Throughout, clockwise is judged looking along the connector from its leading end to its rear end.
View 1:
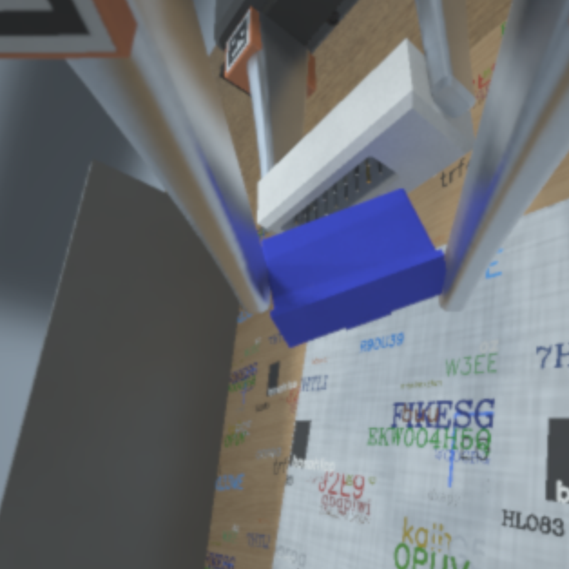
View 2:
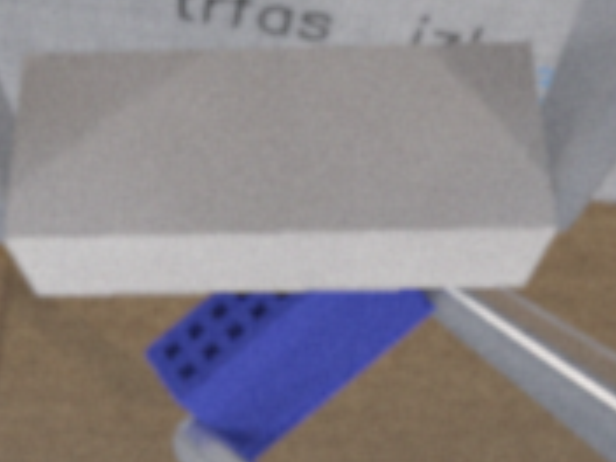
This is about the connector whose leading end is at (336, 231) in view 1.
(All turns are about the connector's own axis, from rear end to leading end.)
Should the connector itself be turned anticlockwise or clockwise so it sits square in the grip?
Anticlockwise
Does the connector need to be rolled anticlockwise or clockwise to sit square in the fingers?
Anticlockwise
